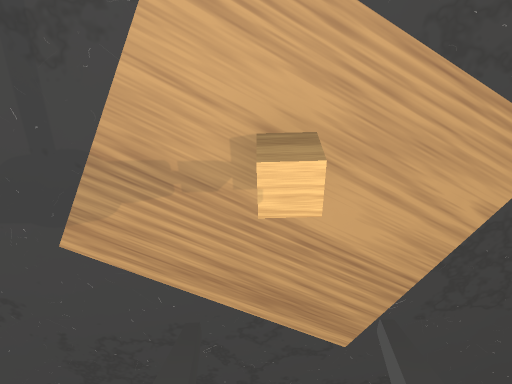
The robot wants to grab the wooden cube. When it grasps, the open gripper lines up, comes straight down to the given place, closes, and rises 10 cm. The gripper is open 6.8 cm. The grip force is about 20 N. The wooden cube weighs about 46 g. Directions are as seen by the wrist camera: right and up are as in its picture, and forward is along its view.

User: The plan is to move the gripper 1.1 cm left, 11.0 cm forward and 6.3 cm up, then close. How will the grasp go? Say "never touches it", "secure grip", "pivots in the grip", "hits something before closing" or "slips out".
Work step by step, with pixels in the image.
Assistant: Open fingertips: (208, 176) and (307, 174)
Their height above the table: 2.1 cm
Way in: a finger hits the wooden cube at (312, 186).
Answer: hits something before closing

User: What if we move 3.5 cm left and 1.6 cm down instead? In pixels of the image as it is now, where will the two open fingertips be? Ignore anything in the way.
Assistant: (110, 368) and (287, 365)

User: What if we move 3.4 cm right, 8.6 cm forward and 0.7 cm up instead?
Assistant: (276, 264) and (386, 262)
